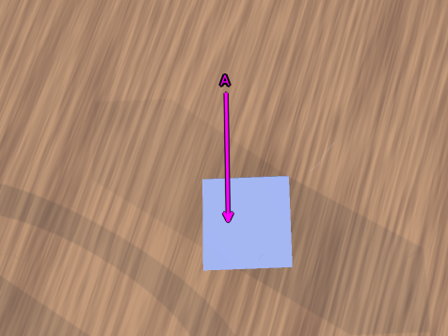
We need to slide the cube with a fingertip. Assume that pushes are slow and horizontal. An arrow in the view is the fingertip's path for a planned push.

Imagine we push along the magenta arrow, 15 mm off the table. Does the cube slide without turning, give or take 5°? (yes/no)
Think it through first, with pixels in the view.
The push goes from (226, 93) to (228, 220).
In the view, it goes mostly down.
The center of mass is at (249, 218).
The push's line passes left of the center of mass.
Pushing down, left of the center of mass, turns it counterclockwise.
Answer: no
